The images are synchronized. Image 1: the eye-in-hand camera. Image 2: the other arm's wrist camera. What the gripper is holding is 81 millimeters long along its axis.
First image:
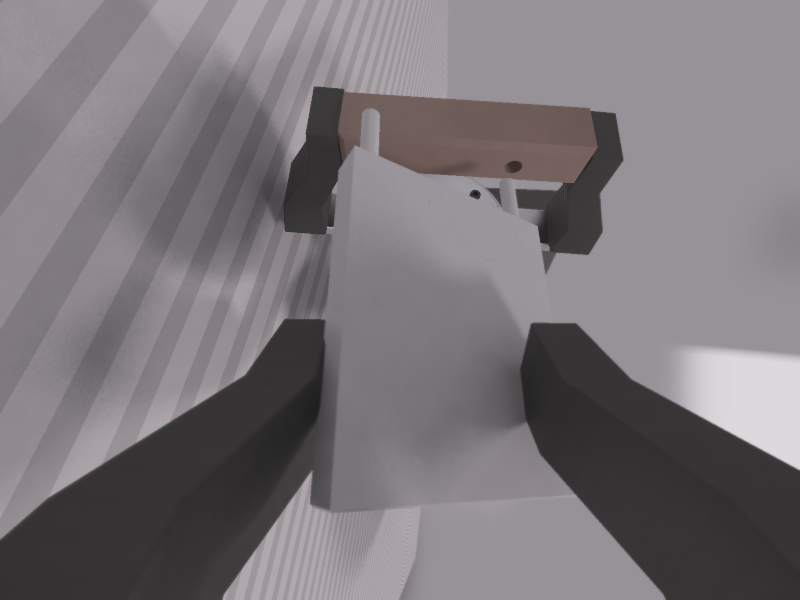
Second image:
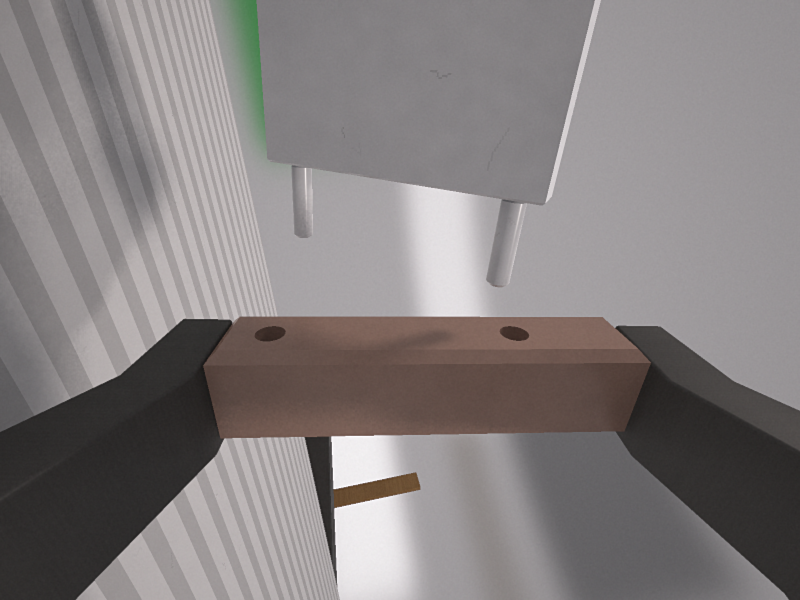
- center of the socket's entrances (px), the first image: (441, 162)
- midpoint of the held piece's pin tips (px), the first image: (445, 151)
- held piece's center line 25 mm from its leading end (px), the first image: (450, 233)
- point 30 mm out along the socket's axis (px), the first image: (440, 248)
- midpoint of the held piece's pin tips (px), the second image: (389, 257)
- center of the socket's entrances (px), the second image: (394, 333)
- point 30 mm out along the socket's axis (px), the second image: (399, 154)
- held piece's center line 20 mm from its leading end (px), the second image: (397, 151)
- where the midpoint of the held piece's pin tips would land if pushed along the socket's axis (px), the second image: (389, 299)
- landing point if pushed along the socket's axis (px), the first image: (446, 124)
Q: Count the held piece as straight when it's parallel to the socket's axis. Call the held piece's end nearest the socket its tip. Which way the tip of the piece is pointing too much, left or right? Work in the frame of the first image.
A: It points too much to the left.
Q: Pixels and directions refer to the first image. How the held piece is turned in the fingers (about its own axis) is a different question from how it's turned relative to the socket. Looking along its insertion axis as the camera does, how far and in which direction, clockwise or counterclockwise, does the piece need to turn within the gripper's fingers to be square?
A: It needs to turn 30° counterclockwise in the fingers.
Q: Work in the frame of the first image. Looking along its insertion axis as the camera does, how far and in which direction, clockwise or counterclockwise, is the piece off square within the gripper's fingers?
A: It's 30° clockwise off square in the fingers.
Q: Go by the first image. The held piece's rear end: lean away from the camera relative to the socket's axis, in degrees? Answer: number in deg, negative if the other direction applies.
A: 1
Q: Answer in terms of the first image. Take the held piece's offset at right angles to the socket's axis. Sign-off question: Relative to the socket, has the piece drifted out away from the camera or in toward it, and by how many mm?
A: In toward the camera, 14.0 mm
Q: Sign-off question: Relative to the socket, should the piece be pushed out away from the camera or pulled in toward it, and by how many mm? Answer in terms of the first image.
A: Out away from the camera, 14.0 mm
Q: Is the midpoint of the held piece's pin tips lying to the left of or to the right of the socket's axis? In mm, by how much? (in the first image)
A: 1.1 mm right
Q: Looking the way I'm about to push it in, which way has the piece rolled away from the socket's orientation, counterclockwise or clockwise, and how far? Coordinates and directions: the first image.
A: Clockwise, 30°.
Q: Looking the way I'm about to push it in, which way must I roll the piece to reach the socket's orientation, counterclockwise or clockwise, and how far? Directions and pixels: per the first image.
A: Counterclockwise, 30°.
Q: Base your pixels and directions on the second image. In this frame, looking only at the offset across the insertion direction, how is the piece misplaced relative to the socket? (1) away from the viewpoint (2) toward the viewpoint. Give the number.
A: 1
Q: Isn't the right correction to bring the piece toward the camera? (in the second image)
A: Yes
